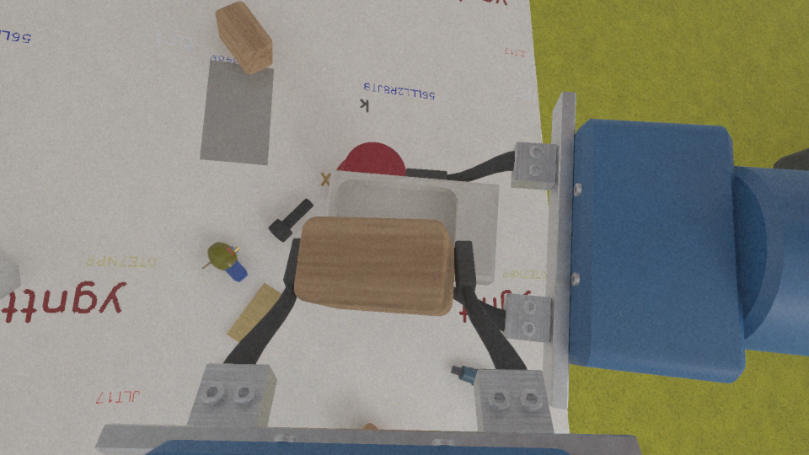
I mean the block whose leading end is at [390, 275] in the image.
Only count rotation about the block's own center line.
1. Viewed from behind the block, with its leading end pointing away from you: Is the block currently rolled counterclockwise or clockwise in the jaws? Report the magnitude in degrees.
Clockwise, 4 deg
